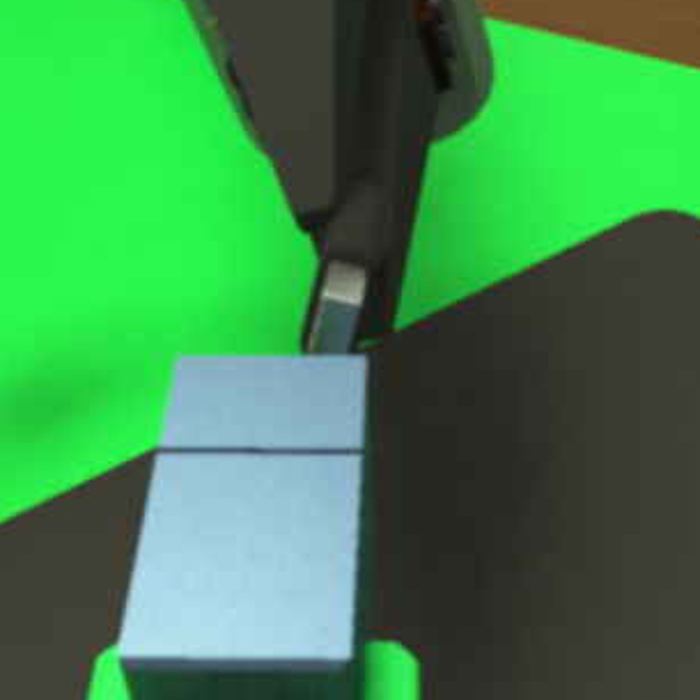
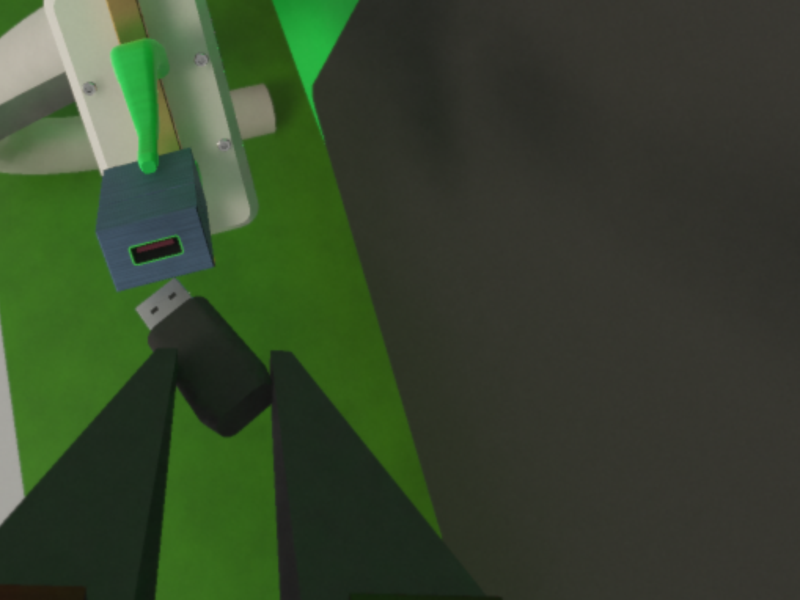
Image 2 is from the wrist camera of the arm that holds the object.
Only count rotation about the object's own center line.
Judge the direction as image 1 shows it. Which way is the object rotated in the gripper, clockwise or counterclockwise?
Clockwise
